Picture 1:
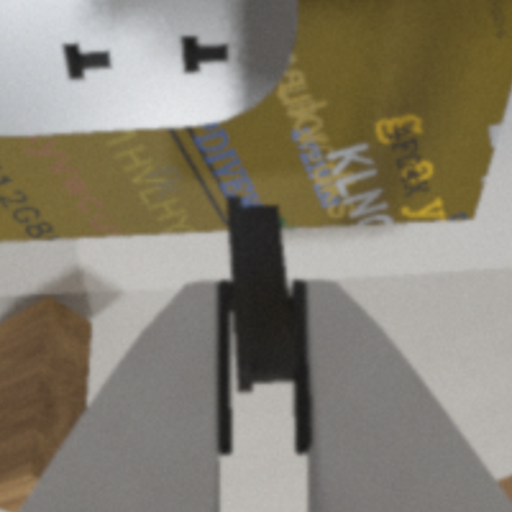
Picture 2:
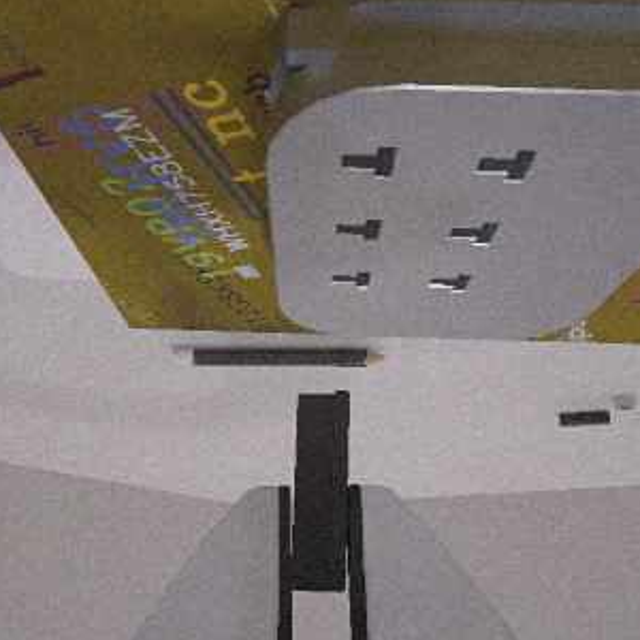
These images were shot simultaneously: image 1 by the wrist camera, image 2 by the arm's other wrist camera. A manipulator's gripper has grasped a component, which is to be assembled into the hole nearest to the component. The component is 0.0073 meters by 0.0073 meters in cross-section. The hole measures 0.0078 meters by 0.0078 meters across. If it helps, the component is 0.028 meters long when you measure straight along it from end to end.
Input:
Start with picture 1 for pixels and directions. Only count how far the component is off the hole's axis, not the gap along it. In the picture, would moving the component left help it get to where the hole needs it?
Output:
Yes
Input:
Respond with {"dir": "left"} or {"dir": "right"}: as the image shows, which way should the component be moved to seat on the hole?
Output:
{"dir": "left"}
